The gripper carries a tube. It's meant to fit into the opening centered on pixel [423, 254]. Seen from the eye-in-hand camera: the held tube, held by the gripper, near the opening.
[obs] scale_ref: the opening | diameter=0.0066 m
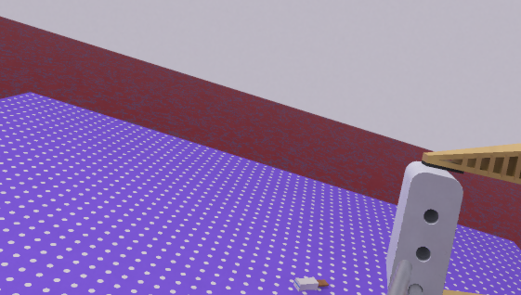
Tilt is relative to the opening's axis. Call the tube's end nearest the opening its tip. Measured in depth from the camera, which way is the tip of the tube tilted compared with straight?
Away from the camera

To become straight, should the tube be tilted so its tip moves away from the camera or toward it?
It should be tilted so its tip moves toward the camera.

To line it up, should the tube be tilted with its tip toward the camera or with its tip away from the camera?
Tilt it 7° with its tip toward the camera.

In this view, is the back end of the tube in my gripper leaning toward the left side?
Yes

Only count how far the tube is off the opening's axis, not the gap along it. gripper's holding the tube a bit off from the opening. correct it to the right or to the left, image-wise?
to the right

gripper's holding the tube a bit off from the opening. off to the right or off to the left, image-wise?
to the left

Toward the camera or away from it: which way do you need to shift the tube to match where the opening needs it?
Away
